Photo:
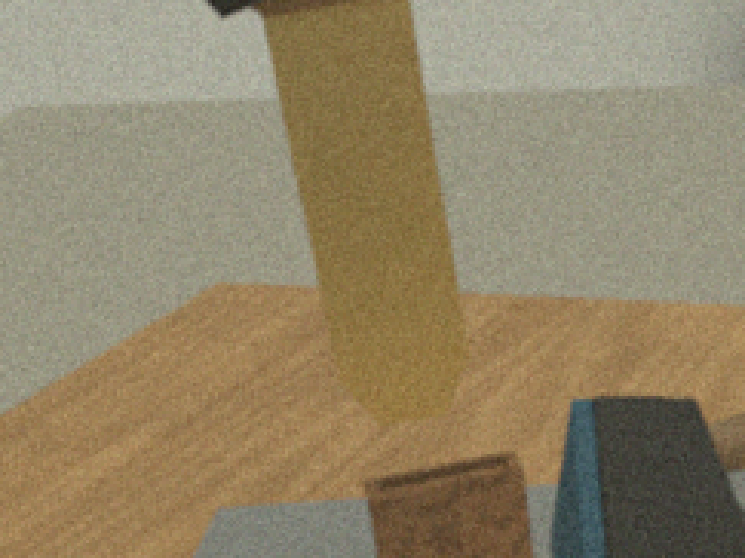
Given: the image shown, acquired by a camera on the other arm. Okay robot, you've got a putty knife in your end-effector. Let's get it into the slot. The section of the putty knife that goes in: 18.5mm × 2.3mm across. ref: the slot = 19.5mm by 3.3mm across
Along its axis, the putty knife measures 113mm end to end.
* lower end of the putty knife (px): (413, 419)
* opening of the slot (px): (442, 473)
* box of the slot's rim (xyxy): [376, 455, 509, 491]
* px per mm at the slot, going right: 6.8
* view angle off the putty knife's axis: 70°
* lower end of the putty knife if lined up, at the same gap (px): (432, 406)
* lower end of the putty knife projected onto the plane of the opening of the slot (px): (424, 486)

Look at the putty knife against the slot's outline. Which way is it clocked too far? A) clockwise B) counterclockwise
A

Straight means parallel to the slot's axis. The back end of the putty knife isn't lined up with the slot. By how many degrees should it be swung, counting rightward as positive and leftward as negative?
+2°

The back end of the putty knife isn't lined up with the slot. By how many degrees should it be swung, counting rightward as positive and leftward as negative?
+2°

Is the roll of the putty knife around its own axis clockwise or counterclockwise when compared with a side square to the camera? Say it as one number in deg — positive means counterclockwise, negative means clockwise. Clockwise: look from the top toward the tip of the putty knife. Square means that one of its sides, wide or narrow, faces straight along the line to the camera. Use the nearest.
-1

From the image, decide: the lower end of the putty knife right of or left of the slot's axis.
left

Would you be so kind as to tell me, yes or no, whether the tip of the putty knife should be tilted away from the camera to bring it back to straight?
Yes

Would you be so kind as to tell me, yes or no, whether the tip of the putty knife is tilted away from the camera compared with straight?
No

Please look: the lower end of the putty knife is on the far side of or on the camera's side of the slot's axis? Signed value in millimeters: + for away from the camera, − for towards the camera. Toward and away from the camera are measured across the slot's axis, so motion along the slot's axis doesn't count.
-3.7

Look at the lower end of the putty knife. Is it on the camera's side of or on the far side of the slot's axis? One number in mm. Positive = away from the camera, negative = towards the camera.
-3.7
